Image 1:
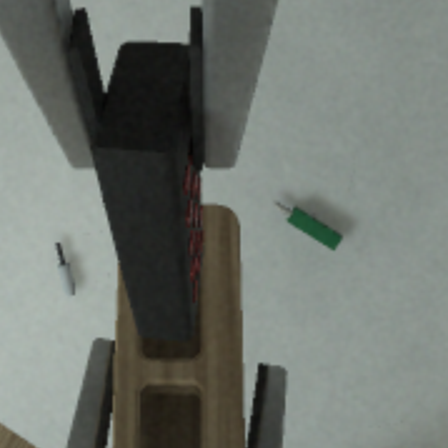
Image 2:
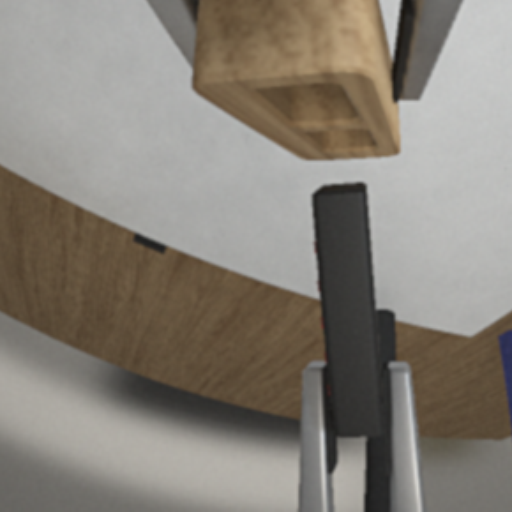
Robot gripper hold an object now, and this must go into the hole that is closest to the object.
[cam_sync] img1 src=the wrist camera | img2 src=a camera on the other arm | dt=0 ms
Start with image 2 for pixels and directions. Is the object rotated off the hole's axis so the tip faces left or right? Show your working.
Tip at [341, 186]
50 mm back along its center line: [353, 336]
If it were straight, that would be at [346, 344]
The difference has a component of 7.7 px right
At about 3.19 px/mm, that's 7.7 / 3.19 = 2.4 mm
Its back end leans asin(2.4 / 50) = 3° that way, so its tip points left
Answer: Left
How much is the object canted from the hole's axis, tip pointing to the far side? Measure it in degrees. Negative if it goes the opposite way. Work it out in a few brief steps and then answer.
If it were straight, the object would be seen about 84° from end-on
It's seen about 94° from end-on
Its back end leans 94 - 84 = 10° to the far side, so its tip points to the near side
Answer: -10
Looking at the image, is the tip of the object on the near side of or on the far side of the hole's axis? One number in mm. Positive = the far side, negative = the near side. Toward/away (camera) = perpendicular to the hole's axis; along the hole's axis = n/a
0.0
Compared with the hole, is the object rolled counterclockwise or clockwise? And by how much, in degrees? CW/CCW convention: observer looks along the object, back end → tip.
Clockwise, 6 deg
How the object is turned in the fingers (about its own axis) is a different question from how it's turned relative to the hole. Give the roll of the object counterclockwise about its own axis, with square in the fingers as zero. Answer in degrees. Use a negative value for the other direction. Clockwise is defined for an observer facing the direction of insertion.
-6
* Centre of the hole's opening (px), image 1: [171, 305]
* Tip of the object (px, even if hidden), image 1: [171, 292]
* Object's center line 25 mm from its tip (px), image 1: [165, 247]
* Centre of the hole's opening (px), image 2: [342, 142]
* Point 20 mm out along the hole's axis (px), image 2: [344, 205]
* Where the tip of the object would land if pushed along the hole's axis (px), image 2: [340, 142]
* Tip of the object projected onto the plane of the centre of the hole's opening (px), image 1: [173, 305]
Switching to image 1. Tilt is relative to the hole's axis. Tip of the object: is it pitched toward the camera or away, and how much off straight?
Toward, 10°
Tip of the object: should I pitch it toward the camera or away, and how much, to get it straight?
Away, 10°
